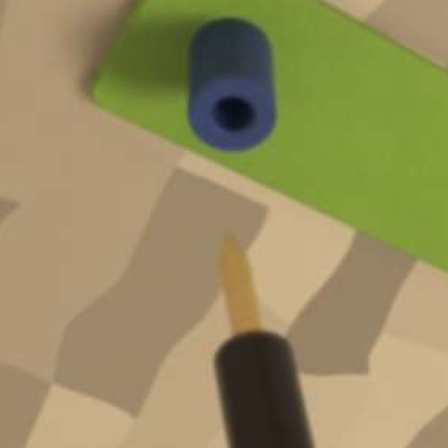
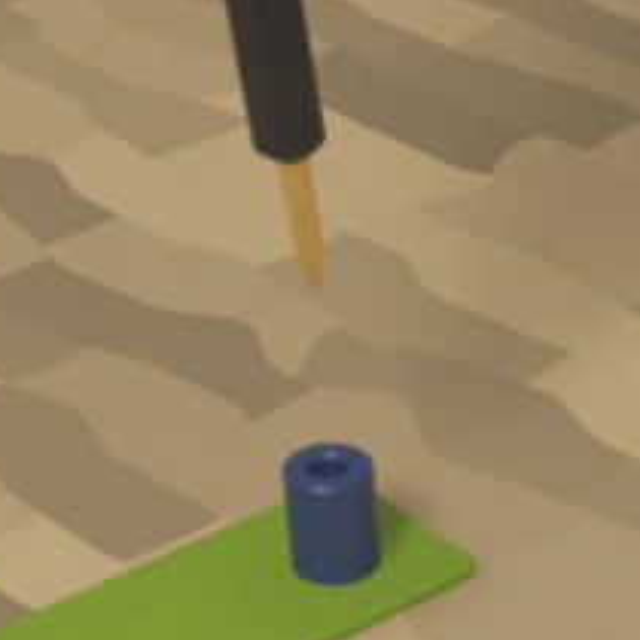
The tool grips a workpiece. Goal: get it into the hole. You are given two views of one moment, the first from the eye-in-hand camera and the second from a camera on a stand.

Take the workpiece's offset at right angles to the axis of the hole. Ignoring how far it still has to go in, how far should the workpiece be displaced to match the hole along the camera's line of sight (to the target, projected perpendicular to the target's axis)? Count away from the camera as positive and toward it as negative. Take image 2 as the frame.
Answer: -1 mm
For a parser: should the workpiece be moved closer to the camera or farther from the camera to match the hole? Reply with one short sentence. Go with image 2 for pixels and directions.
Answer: It should be moved closer to the camera.
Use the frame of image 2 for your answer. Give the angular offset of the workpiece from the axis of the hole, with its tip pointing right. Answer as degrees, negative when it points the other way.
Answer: +4
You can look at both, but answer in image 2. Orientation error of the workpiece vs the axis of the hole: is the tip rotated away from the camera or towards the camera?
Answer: Away
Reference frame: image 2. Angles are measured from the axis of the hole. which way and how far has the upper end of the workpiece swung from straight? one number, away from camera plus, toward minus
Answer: -5°
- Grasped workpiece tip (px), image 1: [227, 231]
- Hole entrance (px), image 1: [232, 116]
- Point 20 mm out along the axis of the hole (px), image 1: [235, 208]
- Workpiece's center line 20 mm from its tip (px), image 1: [250, 346]
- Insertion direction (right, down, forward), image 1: [-0.08, -0.73, 0.68]
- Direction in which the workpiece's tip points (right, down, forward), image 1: [-0.19, -0.74, 0.65]
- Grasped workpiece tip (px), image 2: [317, 291]
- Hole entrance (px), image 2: [327, 465]
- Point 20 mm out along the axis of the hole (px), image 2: [315, 330]
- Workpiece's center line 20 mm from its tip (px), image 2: [291, 154]
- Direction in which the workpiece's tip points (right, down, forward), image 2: [0.02, 0.72, 0.69]
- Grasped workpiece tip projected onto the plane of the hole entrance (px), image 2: [332, 461]
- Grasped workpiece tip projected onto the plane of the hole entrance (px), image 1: [225, 114]
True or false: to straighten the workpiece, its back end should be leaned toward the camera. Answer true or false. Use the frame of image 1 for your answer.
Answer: true
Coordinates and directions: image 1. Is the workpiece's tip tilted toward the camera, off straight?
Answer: Yes.
